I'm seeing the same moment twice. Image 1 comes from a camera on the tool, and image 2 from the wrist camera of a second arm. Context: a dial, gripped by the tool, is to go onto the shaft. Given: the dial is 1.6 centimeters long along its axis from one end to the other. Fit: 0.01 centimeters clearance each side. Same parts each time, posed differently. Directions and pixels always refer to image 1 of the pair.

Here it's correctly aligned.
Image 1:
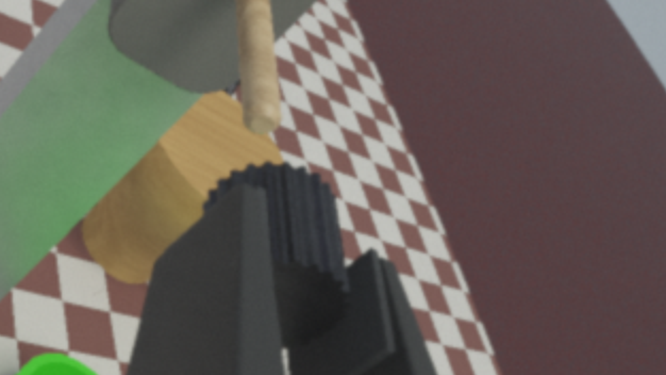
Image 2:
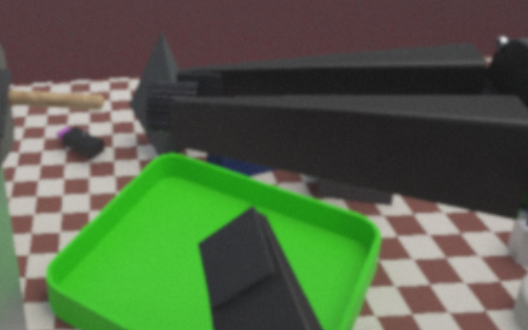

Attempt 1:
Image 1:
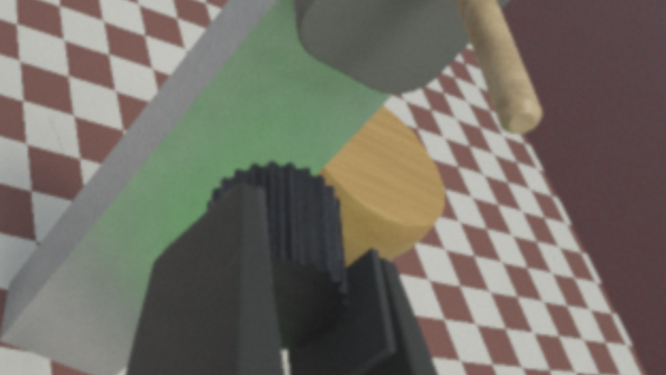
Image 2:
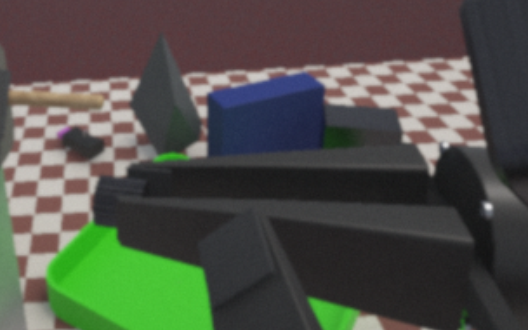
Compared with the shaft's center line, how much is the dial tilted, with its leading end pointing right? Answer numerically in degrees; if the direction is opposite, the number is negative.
2
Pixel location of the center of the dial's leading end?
(273, 211)
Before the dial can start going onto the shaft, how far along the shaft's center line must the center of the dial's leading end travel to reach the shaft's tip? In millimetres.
0.6 mm

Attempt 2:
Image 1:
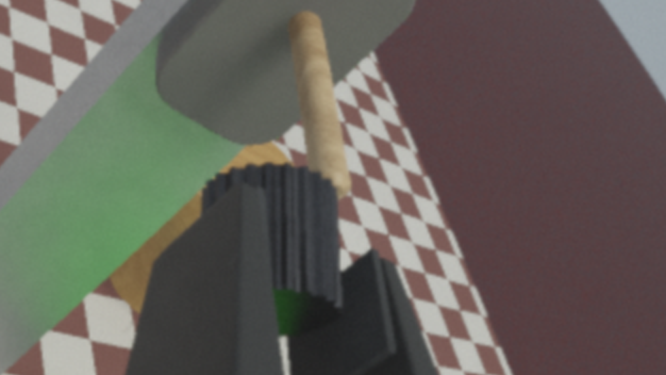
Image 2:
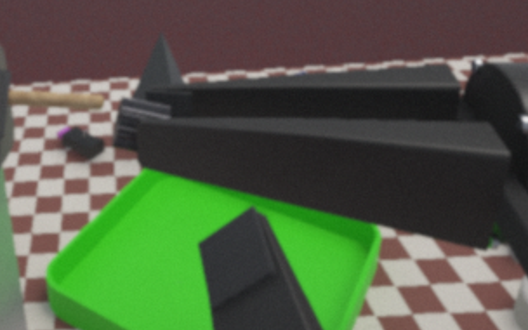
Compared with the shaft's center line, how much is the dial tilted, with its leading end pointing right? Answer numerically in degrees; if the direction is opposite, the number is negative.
5
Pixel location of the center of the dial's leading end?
(269, 195)
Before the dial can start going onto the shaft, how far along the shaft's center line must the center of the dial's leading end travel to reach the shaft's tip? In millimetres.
7.3 mm
